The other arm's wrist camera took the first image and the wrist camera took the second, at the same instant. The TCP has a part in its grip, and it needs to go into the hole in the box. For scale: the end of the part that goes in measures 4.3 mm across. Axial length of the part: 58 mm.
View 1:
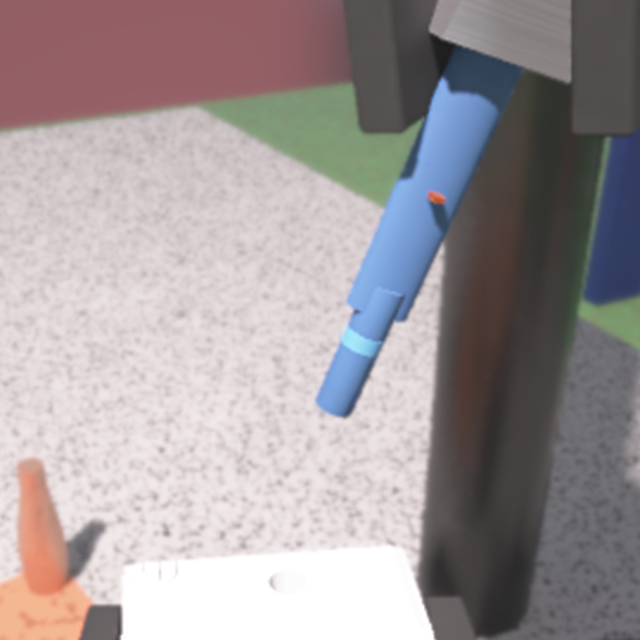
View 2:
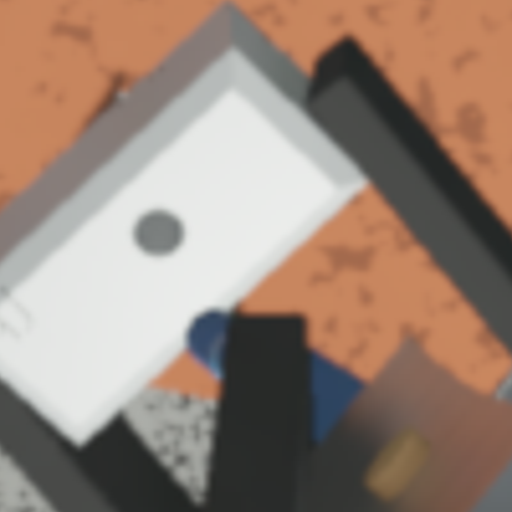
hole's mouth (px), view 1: x=287, y=581
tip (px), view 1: x=333, y=407
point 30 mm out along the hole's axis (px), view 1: x=285, y=365
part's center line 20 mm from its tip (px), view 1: x=408, y=239
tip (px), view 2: x=211, y=335
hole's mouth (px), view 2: x=158, y=233
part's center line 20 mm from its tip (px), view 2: x=290, y=394
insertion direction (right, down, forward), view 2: [-0.07, -0.24, 0.97]
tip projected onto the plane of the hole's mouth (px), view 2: x=206, y=199
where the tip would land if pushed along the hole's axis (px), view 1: x=330, y=582
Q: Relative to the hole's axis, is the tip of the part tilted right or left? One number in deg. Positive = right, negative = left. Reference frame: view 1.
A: -21
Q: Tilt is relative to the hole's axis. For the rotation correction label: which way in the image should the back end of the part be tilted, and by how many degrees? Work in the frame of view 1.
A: Left, 21°
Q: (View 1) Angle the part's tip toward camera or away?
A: away
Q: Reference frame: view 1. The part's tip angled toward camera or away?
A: toward
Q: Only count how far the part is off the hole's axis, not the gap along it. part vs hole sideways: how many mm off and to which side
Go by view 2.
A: 4 mm, right
